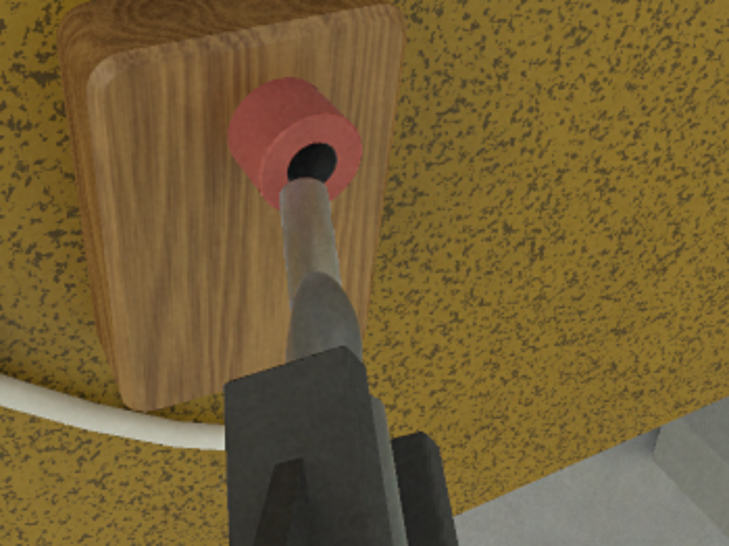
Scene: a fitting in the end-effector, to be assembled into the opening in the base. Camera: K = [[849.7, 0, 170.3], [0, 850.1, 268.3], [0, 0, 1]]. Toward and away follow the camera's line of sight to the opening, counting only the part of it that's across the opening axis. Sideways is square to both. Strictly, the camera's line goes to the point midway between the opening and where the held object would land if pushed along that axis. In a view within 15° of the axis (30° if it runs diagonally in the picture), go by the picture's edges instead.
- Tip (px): (303, 193)
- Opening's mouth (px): (312, 166)
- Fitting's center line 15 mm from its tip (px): (313, 279)
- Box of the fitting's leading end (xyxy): [278, 177, 328, 209]
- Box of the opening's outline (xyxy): [288, 143, 336, 189]
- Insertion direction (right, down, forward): [-0.32, -0.59, 0.74]
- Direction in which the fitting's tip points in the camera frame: [0.01, -0.79, 0.61]
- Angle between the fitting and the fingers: 0 degrees
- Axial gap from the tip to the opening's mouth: 3.5 mm
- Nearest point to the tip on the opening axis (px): (323, 179)
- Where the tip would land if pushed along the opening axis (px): (293, 181)
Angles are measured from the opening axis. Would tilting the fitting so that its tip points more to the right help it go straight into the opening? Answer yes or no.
no
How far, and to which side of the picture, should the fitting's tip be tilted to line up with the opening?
23° to the left
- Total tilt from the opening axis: 23 degrees
